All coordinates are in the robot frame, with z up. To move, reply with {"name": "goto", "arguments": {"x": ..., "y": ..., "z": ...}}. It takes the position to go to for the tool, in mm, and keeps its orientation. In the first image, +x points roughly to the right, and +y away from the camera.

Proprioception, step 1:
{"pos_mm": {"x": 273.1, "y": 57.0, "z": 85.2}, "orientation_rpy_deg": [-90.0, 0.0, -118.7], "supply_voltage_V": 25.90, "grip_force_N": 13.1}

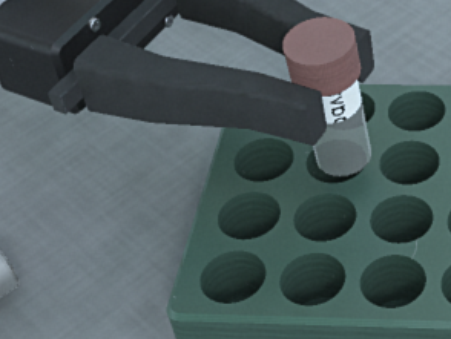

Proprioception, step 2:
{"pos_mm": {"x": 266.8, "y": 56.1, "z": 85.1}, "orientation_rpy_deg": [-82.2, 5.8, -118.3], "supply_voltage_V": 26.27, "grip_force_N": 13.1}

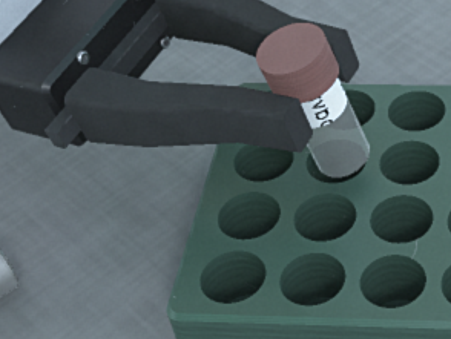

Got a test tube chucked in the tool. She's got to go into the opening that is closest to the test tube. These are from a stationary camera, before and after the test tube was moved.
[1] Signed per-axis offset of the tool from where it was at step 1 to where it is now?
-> {"x": -6.3, "y": -0.9, "z": -0.1}

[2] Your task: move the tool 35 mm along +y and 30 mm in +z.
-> {"name": "goto", "arguments": {"x": 266.8, "y": 91.1, "z": 115.1}}
